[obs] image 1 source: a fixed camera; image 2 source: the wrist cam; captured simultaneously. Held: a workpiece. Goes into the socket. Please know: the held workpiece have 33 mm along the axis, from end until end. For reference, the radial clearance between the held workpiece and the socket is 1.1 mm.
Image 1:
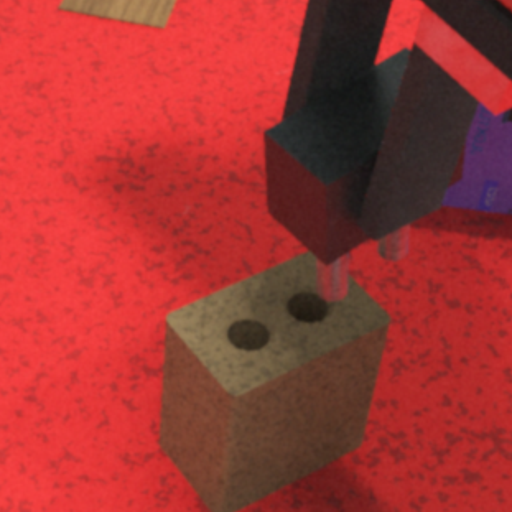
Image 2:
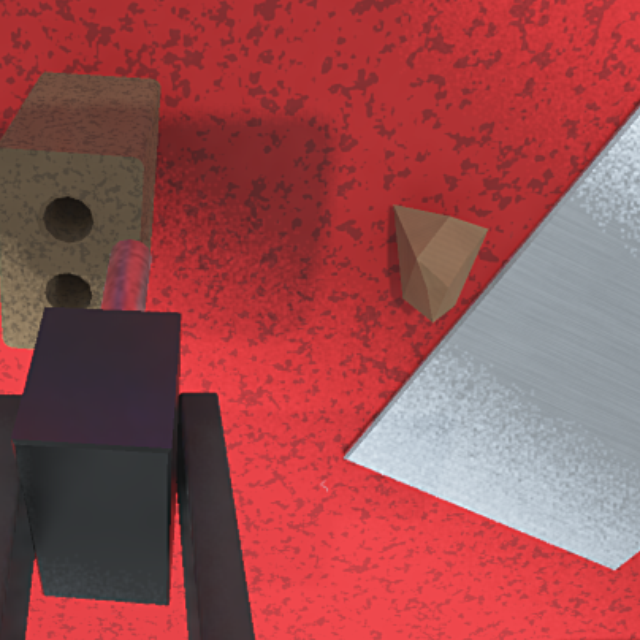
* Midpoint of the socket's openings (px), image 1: (278, 318)
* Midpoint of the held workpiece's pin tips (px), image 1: (362, 269)
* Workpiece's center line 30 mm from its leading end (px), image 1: (367, 127)
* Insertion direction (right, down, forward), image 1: [-0.05, 0.67, 0.74]
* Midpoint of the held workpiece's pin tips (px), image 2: (132, 295)
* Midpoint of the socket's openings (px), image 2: (67, 260)
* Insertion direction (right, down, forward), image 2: [0.11, -0.57, 0.82]
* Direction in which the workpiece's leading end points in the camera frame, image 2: [0.11, -0.69, 0.71]
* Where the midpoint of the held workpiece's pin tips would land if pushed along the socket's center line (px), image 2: (144, 228)
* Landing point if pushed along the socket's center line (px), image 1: (347, 345)

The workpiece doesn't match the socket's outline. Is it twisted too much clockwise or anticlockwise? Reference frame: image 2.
anticlockwise

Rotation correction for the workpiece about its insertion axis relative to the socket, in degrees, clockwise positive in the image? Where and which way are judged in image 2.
+3

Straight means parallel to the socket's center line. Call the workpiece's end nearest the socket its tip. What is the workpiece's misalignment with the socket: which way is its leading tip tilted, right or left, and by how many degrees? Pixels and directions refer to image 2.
Left, 2 degrees

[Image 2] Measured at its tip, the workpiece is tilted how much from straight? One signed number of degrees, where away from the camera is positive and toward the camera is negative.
-9°

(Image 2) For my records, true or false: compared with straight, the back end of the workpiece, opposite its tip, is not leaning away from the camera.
False

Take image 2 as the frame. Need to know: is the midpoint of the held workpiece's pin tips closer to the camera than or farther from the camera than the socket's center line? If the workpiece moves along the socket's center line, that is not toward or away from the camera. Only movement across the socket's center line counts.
Closer

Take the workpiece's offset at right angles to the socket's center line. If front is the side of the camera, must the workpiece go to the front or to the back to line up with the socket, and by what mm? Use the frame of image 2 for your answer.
To the back, 7.9 mm.
